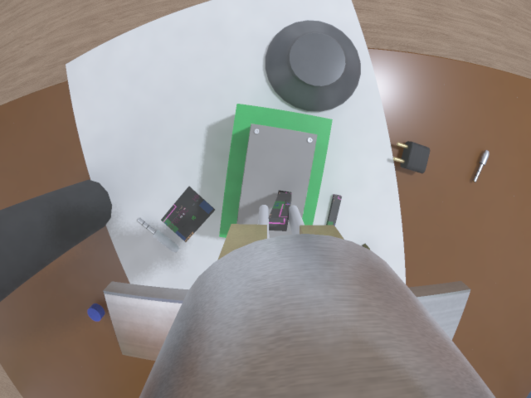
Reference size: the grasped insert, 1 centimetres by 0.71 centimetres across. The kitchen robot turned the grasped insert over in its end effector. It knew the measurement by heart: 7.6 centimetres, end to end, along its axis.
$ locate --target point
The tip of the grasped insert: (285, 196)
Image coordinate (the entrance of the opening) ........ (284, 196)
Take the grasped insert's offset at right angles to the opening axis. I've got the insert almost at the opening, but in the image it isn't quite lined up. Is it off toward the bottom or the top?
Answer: top
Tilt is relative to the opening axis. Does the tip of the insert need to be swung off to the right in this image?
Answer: No.
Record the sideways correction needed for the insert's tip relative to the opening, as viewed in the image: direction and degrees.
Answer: Left, 7°
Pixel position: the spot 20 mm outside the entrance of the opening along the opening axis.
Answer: (286, 202)
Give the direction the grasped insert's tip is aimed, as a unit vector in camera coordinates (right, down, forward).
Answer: [0.12, -0.20, 0.97]
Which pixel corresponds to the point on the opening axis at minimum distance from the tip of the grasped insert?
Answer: (285, 198)
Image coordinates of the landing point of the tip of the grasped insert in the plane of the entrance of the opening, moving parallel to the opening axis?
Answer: (284, 194)
